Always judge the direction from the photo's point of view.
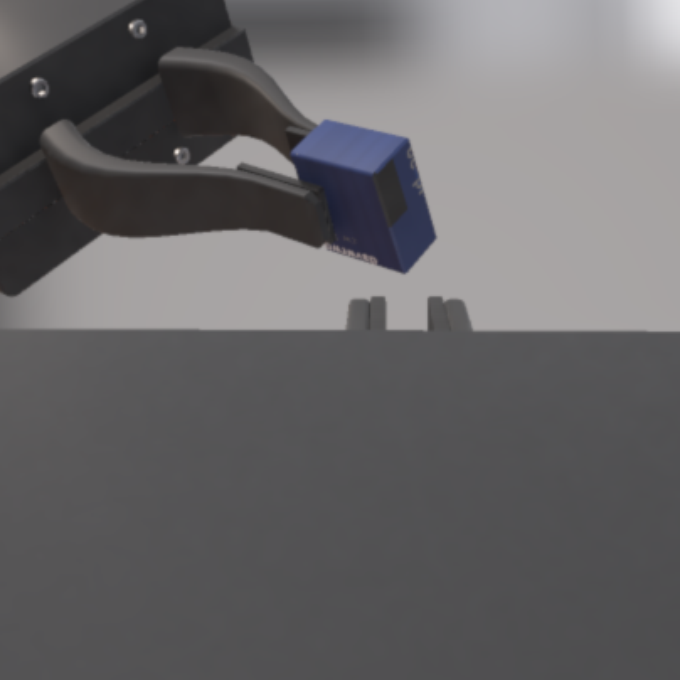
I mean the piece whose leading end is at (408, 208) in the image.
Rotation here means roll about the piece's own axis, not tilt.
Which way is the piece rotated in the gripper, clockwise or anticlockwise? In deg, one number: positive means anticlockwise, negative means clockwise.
6.6

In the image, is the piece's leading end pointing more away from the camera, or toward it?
toward
